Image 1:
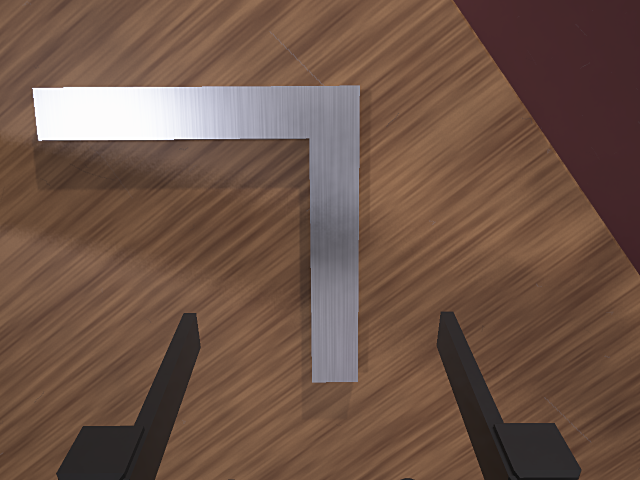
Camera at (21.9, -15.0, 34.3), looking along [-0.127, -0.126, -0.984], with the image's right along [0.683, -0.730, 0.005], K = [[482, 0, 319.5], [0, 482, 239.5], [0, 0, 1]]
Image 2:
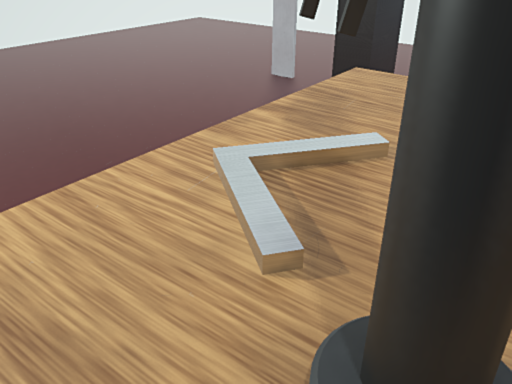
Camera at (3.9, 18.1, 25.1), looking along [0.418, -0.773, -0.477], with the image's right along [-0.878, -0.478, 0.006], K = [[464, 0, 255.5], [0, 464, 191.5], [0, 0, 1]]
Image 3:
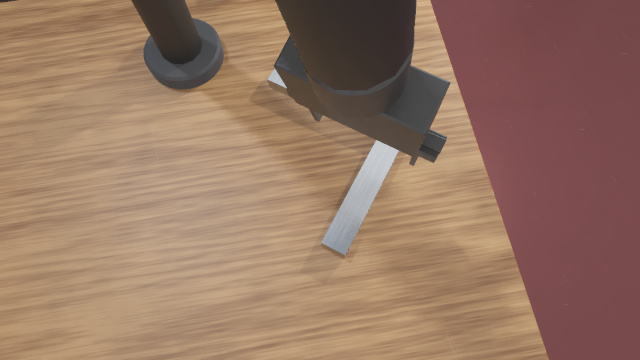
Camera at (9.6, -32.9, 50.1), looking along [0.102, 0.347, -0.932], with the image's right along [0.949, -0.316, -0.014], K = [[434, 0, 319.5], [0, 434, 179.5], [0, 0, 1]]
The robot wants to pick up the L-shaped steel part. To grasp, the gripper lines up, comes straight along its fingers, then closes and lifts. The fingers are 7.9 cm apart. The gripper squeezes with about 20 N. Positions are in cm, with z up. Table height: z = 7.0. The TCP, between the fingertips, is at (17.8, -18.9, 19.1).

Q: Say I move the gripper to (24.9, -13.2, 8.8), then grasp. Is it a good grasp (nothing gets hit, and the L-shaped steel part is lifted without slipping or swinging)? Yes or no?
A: No
